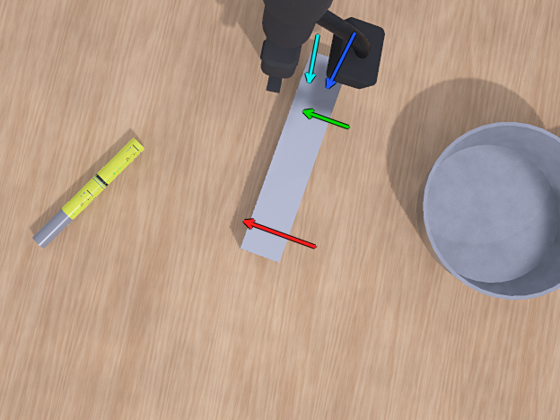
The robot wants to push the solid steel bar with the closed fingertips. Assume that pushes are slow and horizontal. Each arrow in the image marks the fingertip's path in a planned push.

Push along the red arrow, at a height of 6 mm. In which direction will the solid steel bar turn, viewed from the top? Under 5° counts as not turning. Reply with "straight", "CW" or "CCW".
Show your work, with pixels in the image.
The push goes from (314, 246) to (245, 221).
In the image, it goes mostly left.
The center of mass is at (294, 156).
The push's line passes below the center of mass.
Pushing left, below the center of mass, turns it clockwise.
Answer: CW
